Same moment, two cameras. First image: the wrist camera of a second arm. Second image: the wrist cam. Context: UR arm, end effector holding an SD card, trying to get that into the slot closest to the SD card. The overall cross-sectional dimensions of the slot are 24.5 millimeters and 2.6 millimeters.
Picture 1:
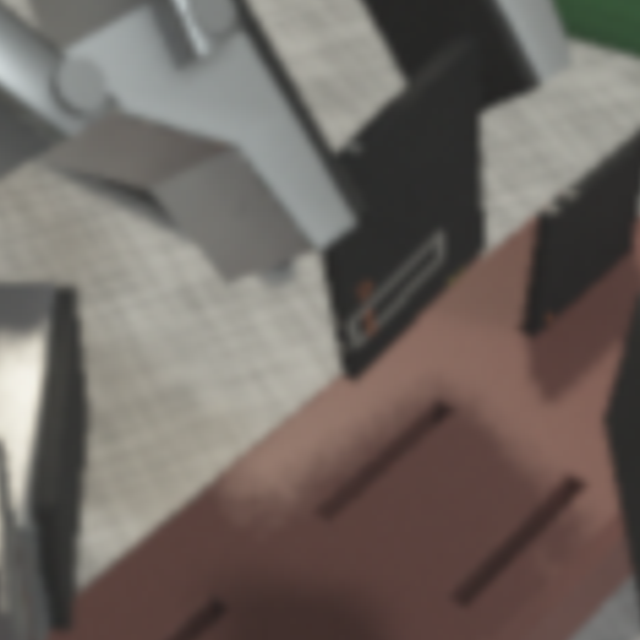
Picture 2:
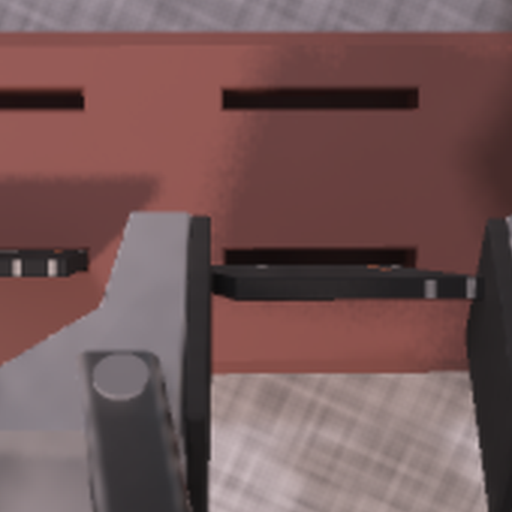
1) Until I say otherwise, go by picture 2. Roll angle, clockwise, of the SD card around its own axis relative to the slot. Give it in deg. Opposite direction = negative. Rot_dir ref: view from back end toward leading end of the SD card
1
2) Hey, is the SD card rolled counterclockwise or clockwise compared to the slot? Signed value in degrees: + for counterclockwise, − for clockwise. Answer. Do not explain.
-1
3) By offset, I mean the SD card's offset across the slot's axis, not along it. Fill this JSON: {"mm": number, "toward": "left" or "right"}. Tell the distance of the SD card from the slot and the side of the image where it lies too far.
{"mm": 5.6, "toward": "left"}
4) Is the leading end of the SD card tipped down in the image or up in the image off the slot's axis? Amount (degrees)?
Down, 1°
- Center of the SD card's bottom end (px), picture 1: (415, 312)
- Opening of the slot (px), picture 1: (384, 457)
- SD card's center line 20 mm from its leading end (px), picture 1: (402, 191)
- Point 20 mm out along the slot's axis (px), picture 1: (391, 336)
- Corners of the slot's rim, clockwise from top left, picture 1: (311, 509), (437, 399), (453, 408), (328, 519)
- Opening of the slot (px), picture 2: (320, 259)
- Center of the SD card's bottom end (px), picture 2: (281, 274)
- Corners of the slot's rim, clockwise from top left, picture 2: (224, 249), (416, 248), (416, 268), (224, 269)
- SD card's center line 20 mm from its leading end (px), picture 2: (329, 282)
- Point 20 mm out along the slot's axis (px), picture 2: (331, 266)
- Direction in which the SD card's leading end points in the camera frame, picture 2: [-0.23, -0.15, 0.96]
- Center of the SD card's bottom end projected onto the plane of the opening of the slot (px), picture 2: (277, 266)
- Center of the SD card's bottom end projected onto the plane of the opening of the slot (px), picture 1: (407, 429)
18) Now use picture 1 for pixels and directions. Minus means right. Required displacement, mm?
2.5 mm
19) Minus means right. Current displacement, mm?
-2.5 mm
